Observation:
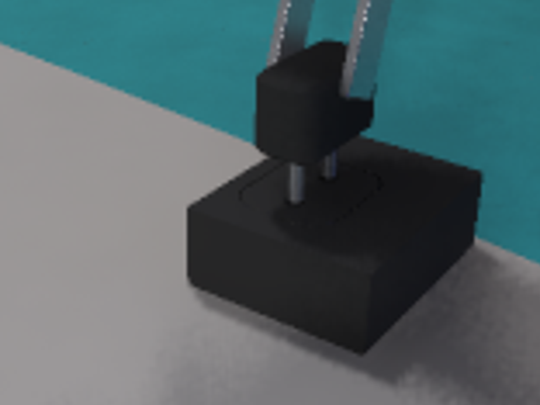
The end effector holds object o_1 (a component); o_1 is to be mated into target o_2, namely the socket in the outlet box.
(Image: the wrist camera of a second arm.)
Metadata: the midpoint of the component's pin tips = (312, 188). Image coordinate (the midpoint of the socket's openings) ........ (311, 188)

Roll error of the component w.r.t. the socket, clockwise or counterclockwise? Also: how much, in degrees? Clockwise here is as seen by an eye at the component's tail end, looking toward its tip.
0°
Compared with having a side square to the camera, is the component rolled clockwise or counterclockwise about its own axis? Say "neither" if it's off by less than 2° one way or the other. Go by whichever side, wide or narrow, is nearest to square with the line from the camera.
Clockwise
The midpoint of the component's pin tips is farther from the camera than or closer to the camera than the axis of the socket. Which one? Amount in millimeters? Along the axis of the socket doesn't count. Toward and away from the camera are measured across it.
Unclear from this view: somewhere between 3 mm closer and 7 mm farther. A closer look or another angle would help.
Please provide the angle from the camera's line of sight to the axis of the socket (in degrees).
63°
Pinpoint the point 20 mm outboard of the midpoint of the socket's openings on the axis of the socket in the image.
(314, 127)
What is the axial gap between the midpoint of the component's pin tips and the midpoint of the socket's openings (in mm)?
0 mm
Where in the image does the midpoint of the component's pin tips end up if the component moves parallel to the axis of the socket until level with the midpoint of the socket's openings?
(312, 188)
